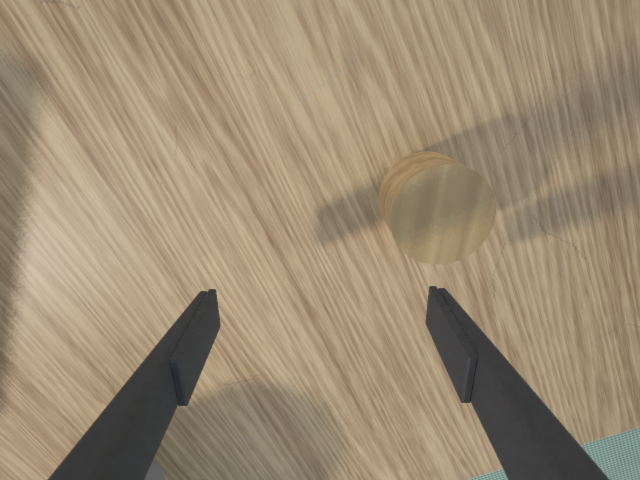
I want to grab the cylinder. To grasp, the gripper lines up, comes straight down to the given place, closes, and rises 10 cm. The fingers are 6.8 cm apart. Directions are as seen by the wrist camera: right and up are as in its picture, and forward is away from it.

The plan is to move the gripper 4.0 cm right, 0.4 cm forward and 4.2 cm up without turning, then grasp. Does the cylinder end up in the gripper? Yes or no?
Yes

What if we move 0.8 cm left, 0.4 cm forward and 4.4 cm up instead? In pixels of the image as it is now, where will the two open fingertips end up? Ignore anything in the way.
[199, 174] and [400, 171]
